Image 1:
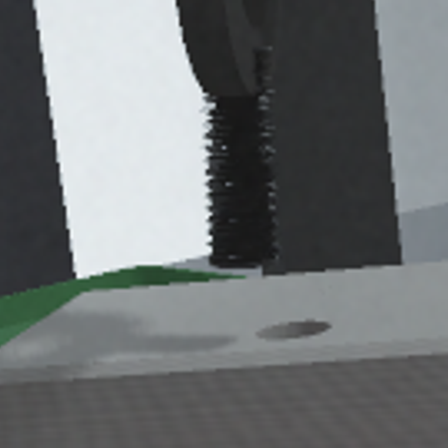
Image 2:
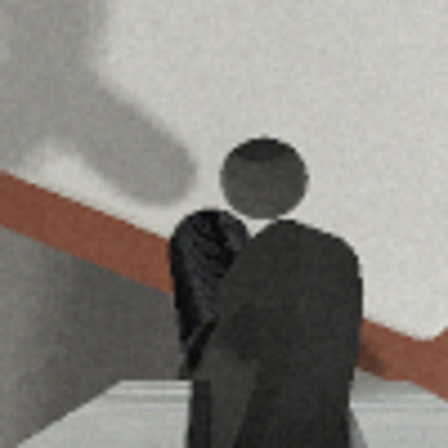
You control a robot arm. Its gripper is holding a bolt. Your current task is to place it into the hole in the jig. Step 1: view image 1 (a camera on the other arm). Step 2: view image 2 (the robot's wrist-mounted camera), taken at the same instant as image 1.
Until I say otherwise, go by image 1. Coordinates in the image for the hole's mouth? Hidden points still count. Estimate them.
(293, 330)
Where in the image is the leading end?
(243, 263)
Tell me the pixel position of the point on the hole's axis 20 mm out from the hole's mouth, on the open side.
(275, 187)
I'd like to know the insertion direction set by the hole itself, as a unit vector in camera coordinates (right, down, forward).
[0.13, 0.97, 0.19]
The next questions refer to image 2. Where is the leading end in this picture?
(209, 245)
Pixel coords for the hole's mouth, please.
(263, 179)
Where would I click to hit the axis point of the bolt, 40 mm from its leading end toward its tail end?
(242, 411)
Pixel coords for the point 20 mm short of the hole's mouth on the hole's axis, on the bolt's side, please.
(267, 245)
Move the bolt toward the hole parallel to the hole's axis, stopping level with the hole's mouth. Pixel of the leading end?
(210, 209)
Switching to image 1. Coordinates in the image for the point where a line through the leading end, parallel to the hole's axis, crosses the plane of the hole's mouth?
(254, 343)
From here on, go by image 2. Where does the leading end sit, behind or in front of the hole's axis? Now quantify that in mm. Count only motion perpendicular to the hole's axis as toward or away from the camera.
behind, 4 mm
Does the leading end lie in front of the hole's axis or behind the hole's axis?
behind
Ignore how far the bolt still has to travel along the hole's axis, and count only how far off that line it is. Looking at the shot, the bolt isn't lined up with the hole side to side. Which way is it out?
Left
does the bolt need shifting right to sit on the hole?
yes
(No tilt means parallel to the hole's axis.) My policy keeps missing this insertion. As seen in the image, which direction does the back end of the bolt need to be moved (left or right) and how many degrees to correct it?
Left, 5 degrees
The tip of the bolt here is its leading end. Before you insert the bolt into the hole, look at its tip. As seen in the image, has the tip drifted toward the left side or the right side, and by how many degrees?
The left side, 5 degrees
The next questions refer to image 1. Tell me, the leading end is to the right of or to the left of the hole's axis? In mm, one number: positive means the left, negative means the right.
6
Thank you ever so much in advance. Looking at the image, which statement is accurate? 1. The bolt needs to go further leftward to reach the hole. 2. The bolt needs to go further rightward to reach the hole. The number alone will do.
2
